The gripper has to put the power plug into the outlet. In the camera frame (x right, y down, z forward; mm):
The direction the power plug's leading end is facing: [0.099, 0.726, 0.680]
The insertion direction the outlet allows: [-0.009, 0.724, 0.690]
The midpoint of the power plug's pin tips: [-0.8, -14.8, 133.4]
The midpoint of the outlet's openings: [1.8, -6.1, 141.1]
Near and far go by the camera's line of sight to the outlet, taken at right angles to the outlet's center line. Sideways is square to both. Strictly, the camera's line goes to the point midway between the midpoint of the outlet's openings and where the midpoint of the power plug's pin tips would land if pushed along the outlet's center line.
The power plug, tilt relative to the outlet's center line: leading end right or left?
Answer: right
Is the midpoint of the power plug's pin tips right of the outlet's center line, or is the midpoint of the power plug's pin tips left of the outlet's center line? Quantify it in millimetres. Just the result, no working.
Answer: left, 2.7 mm
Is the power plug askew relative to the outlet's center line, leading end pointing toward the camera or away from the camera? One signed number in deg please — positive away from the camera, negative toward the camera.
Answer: 0
